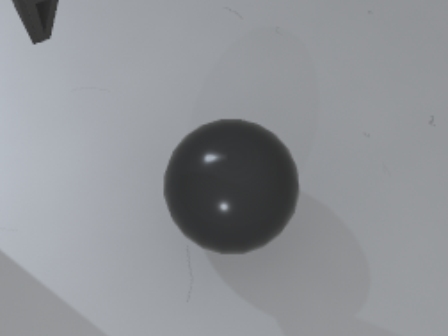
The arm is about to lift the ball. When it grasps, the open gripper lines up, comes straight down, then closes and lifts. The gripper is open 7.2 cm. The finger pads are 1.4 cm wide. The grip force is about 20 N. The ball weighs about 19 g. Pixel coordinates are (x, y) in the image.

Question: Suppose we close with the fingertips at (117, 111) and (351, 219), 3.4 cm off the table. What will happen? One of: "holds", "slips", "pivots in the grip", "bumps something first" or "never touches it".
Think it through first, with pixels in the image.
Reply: Way in: clear.
The fingers overlap it by 0.5 cm from their tips.
They meet a corner or a slope.
That's too steep for friction to hold.
Answer: slips
